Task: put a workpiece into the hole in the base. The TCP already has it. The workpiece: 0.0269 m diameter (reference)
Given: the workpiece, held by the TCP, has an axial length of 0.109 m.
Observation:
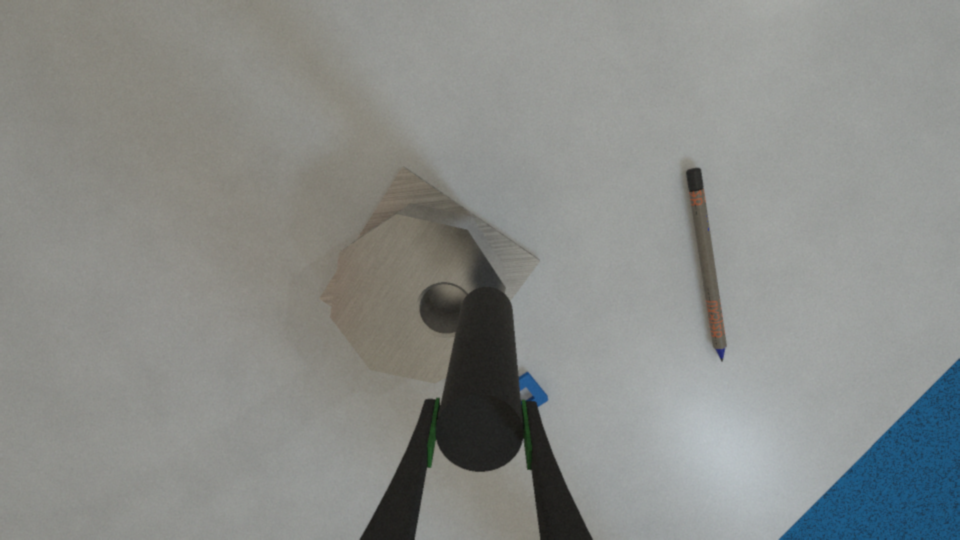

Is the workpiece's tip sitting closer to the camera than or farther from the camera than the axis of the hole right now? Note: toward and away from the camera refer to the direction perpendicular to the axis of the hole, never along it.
Closer

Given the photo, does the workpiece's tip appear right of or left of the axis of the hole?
Right

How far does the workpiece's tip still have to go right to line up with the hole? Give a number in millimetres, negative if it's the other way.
-22.4

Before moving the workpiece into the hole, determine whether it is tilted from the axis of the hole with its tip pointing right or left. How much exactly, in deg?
0.2° left

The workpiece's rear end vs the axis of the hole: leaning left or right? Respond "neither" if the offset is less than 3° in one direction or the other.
neither

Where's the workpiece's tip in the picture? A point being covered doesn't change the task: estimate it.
[486, 311]

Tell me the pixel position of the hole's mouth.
[444, 310]

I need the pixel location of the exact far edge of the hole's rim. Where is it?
[440, 334]

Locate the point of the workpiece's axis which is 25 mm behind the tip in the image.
[485, 330]

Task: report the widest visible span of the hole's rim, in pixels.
52

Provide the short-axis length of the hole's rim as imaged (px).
49

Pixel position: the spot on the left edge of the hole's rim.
[419, 305]

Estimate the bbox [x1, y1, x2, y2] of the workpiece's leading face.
[460, 286, 512, 336]

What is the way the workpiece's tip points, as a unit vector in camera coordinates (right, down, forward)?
[0.03, -0.26, 0.97]

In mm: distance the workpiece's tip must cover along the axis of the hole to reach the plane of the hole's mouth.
31.0 mm

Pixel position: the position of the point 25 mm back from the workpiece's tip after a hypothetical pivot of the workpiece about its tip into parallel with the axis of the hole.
[485, 330]

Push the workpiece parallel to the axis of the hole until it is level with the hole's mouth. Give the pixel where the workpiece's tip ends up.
[487, 293]

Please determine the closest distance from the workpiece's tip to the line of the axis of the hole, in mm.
27.1
